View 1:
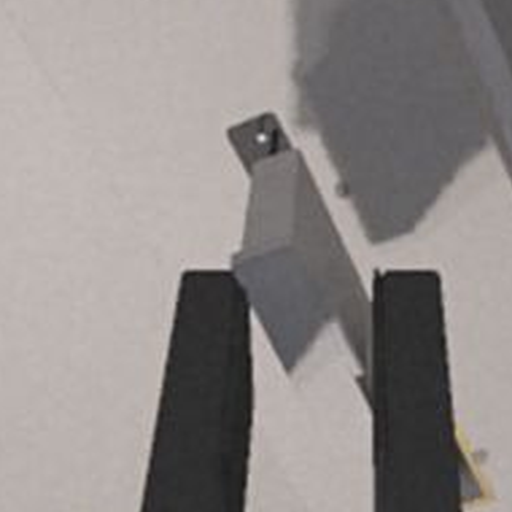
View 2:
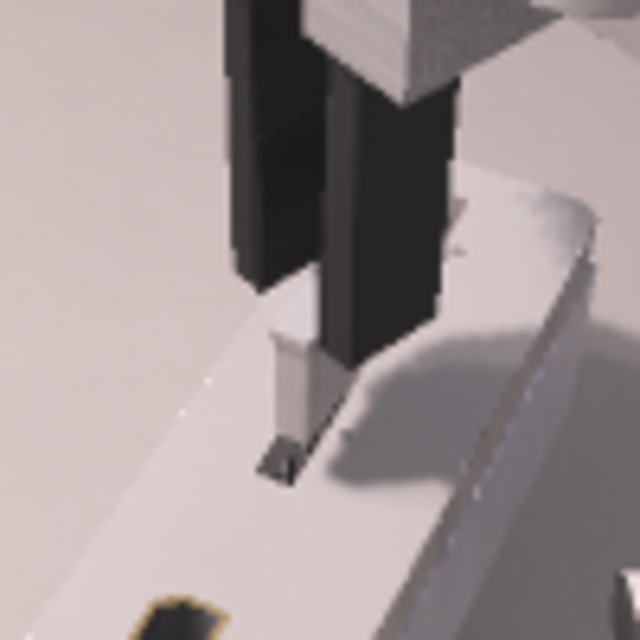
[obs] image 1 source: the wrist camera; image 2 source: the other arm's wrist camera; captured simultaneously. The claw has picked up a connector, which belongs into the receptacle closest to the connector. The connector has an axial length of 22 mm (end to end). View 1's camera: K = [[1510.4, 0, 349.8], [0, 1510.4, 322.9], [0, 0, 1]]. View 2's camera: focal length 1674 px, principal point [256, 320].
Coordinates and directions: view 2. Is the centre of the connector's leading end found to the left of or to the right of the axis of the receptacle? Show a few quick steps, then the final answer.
Leading end at [330, 383], receptacle at [310, 420]
Gap along the axis ≈ 10.2 mm
Pushed straight in, it lands at [328, 428]
Its miss has a component of 18.4 px to the right
Scale that way ≈ 6.75 px/mm
Offset = 18.4 / 6.75 = 2.7 mm
Answer: Right
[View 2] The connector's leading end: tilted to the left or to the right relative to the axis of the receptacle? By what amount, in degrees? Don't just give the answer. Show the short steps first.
Leading end at [330, 383]
10 mm back along its center line: [331, 335]
If it were straight, that would be at [331, 336]
The difference has a component of 0.4 px to the left
At about 7.2 px/mm, that's 0.4 / 7.2 = 0.1 mm
Its back end leans asin(0.1 / 10) = 1° that way, so its leading end points to the right
Answer: Right, 1 degree
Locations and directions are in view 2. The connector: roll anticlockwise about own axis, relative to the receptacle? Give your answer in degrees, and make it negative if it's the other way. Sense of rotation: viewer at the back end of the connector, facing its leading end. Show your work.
Across its leading end, its midline runs from [313, 376] to [347, 390]
Matched to the receptacle, that would run from [312, 377] to [347, 389]
So it's rolled about 2° clockwise
Answer: -2
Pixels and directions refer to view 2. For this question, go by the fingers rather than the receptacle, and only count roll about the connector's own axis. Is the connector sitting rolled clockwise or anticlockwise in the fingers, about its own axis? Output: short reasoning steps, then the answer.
Across its leading end, its midline runs from [313, 376] to [347, 390]
Square in the fingers, that would run from [317, 372] to [342, 394]
So it's rolled about 22° anticlockwise
Answer: Anticlockwise
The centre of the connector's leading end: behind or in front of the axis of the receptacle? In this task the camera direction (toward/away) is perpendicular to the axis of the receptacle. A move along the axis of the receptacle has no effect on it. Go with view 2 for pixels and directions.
In front
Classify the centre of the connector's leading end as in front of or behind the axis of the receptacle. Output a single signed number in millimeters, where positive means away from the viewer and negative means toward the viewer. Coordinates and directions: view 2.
-1.4
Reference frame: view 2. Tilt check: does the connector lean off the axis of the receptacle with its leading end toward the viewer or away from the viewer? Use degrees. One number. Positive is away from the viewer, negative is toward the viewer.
-1
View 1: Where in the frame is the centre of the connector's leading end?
[318, 245]
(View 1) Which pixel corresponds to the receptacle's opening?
[295, 208]
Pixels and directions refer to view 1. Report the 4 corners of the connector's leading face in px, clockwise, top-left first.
[251, 162], [299, 145], [382, 323], [336, 338]
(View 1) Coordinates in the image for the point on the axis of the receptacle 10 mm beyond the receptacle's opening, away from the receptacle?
[293, 253]
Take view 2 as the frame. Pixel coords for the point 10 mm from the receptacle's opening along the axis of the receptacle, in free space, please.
[311, 376]
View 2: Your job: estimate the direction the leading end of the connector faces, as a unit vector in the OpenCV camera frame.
[0.01, 0.69, 0.72]
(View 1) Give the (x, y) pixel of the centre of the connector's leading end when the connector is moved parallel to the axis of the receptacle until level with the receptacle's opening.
[320, 199]
